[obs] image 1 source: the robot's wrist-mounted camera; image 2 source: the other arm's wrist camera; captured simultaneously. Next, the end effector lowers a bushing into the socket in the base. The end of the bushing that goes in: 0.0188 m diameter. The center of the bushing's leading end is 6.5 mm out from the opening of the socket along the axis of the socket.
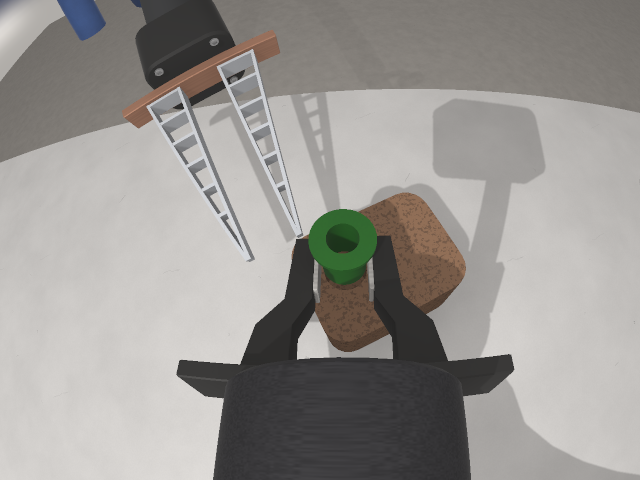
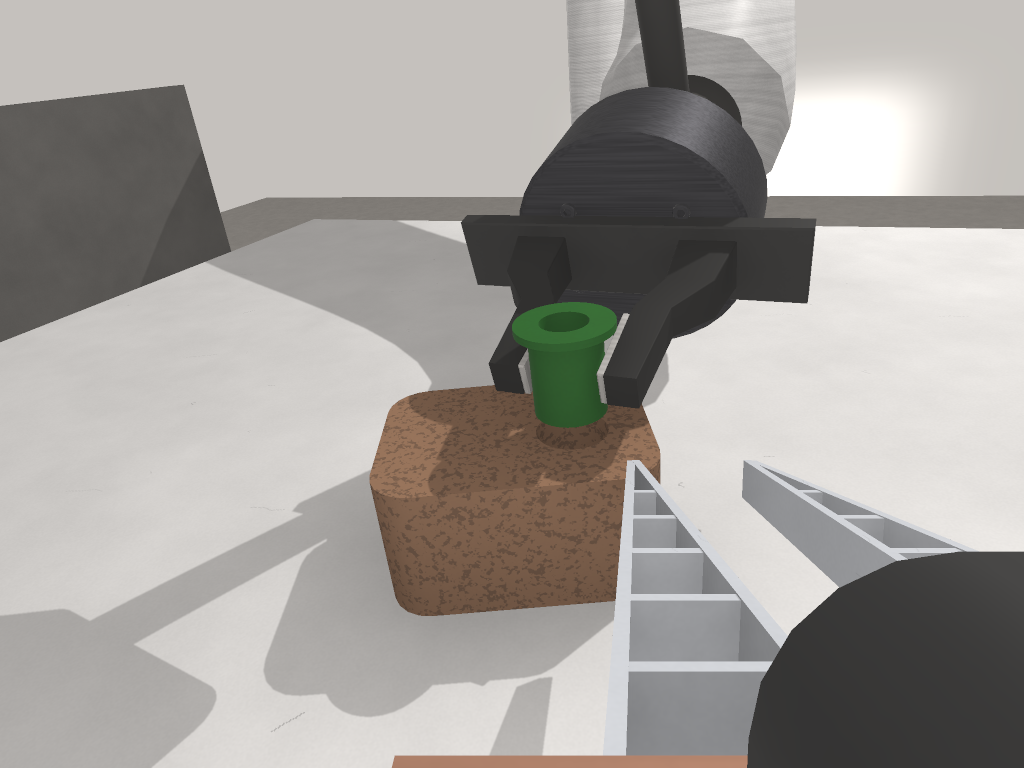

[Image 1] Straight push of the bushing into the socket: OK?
Yes. It's lined up and straight, so slide it straight in.
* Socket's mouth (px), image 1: x=345, y=269
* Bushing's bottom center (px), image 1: x=344, y=264
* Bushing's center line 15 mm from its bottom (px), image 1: x=343, y=249
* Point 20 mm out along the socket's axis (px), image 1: x=343, y=251
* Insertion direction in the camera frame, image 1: [0.11, 0.44, 0.89]
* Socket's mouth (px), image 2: x=572, y=429
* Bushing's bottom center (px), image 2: x=571, y=408
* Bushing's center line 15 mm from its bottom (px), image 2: x=566, y=356
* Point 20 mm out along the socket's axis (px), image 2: x=567, y=361
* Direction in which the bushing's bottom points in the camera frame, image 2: [0.11, 0.88, 0.46]
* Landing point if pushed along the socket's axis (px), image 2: x=572, y=430
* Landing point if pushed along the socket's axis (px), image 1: x=345, y=269

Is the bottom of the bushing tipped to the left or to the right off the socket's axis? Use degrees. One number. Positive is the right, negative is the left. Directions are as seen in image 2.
1
